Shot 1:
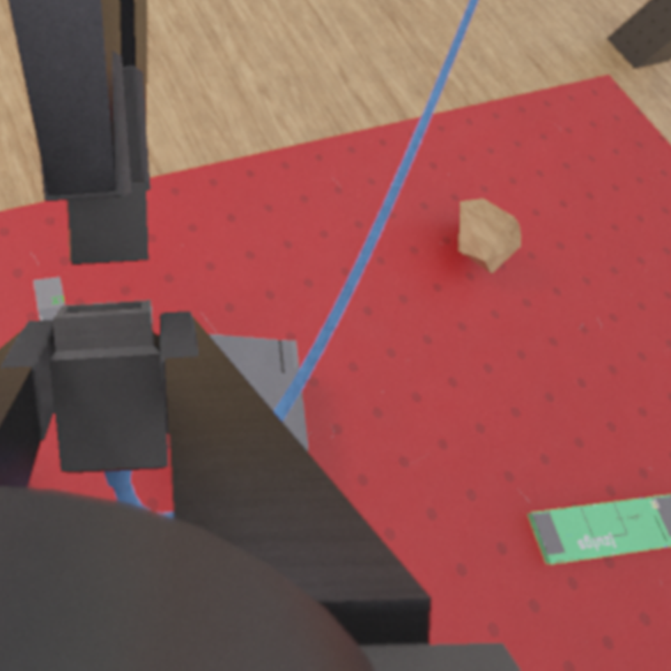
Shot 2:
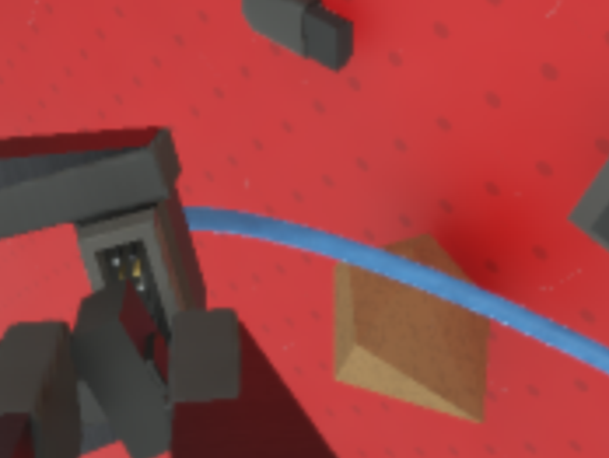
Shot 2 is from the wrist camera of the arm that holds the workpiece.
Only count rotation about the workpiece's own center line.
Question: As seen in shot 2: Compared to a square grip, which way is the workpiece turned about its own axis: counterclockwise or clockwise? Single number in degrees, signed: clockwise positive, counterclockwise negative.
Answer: -23
